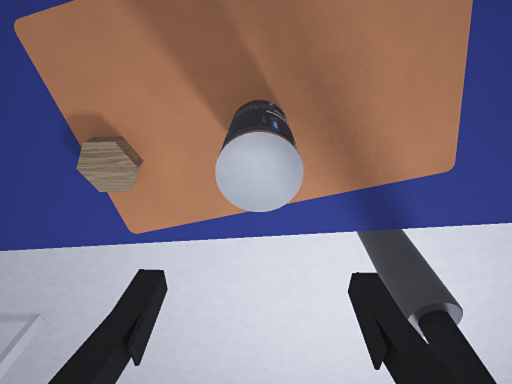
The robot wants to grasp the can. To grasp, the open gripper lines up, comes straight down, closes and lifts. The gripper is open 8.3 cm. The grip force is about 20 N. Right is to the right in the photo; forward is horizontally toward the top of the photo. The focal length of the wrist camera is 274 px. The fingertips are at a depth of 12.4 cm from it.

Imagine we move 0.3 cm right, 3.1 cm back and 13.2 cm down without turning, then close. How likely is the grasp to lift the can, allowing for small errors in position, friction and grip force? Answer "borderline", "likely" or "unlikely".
unlikely

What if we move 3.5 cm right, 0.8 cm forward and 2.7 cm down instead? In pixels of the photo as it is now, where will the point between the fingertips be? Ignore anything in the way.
(324, 230)

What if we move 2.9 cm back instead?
(257, 322)

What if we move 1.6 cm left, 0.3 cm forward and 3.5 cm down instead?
(228, 228)
